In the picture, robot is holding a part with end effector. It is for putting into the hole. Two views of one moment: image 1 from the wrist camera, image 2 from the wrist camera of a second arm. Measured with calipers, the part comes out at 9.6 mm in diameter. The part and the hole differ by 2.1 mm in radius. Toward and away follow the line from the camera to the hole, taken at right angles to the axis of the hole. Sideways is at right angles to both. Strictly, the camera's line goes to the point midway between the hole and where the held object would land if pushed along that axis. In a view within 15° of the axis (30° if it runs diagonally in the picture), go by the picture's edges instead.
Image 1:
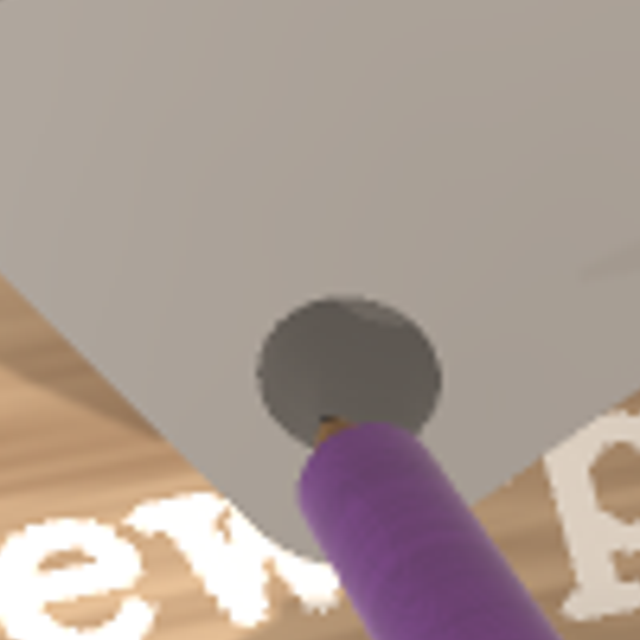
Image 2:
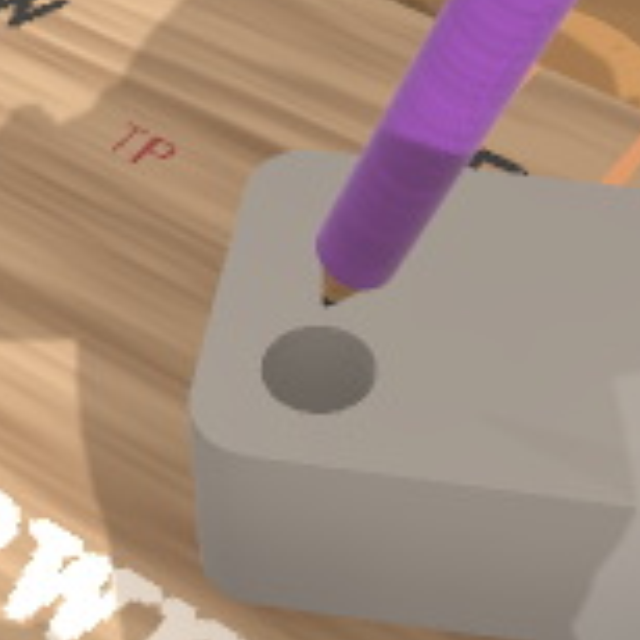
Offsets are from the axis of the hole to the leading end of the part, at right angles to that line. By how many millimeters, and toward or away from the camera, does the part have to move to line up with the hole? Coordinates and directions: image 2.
0.8 mm toward the camera.

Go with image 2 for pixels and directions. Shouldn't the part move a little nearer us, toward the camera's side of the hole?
Yes

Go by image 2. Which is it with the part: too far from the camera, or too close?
Too far from the camera, 0.8 mm.

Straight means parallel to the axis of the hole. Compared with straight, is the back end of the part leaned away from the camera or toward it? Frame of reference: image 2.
Toward the camera

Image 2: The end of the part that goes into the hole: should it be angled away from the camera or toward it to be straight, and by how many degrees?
Toward the camera, 15°

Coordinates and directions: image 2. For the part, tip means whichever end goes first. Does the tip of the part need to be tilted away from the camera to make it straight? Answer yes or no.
no

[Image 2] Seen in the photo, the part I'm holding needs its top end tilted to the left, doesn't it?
Yes

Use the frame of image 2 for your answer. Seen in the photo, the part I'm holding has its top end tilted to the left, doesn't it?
No
